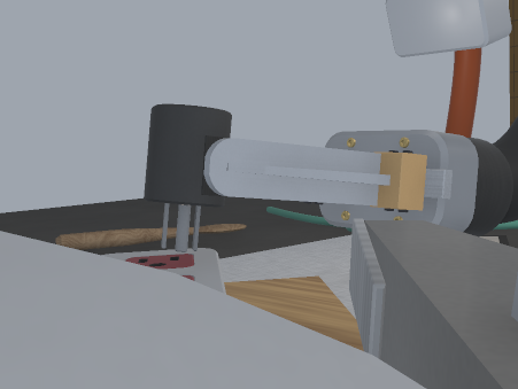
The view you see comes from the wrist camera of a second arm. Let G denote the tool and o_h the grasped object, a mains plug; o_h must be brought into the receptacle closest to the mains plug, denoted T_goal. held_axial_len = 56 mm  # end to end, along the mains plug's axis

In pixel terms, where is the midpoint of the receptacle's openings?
(158, 261)
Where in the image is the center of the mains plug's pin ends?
(179, 250)
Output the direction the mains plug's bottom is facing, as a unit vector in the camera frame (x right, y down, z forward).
[-0.09, 1.00, 0.03]
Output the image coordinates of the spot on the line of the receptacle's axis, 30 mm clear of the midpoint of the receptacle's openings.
(152, 187)
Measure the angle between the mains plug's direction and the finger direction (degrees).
88
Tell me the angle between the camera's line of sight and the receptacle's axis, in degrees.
80
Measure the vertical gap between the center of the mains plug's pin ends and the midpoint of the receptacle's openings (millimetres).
4.0
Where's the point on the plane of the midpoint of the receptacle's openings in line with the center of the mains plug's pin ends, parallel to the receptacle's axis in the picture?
(180, 260)
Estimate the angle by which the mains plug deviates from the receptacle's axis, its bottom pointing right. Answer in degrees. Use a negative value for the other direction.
-9
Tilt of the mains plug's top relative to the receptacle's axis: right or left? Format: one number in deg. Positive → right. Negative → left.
9
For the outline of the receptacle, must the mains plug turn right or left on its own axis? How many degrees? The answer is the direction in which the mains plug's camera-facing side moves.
5° left
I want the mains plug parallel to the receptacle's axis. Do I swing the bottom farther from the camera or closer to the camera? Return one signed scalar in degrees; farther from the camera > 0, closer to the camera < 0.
5
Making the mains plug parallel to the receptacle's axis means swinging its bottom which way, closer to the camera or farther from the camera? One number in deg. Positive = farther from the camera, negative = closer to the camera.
5
